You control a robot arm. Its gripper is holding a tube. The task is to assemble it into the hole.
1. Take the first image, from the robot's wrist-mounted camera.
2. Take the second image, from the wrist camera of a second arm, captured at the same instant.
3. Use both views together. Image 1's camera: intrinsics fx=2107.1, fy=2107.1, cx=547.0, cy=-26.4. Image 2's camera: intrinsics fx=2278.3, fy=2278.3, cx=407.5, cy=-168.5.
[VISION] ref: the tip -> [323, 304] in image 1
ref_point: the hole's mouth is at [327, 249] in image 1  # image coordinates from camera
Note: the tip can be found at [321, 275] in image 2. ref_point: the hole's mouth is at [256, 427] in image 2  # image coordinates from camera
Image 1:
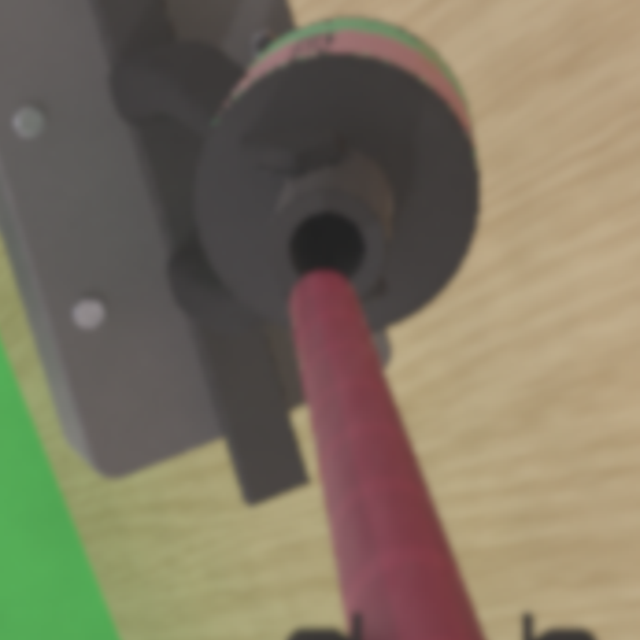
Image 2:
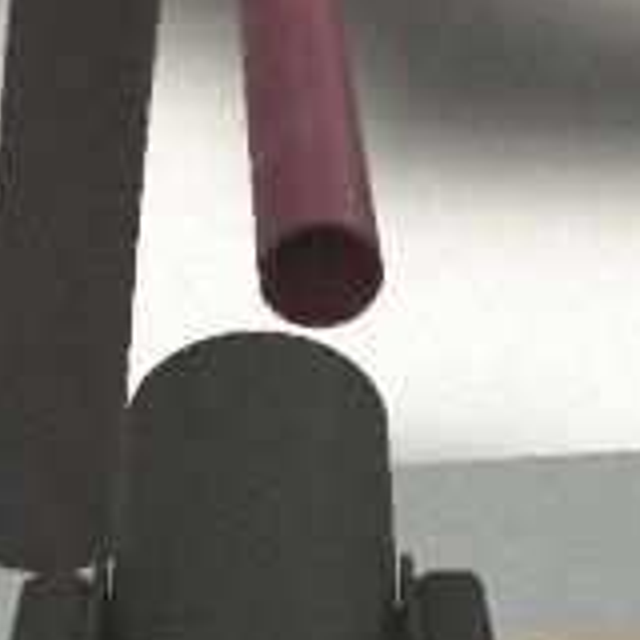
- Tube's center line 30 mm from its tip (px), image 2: [295, 53]
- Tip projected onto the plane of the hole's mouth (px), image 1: [328, 280]
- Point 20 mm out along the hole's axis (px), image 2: [259, 213]
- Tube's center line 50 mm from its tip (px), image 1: [346, 387]
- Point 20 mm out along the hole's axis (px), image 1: [319, 285]
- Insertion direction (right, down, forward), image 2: [0.05, 0.47, -0.88]
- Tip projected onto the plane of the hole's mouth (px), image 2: [323, 414]
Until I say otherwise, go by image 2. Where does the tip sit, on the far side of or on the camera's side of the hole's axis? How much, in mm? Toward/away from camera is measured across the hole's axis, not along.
Camera's side, 0.9 mm
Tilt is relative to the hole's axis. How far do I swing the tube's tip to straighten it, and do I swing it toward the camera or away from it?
6.2°, away from the camera
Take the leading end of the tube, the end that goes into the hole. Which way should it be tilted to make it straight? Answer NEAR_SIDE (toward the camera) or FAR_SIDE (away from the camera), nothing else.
FAR_SIDE
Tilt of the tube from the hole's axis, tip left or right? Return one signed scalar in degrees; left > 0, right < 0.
-2.9
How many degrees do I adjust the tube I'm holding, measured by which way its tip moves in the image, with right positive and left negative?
-2.9°
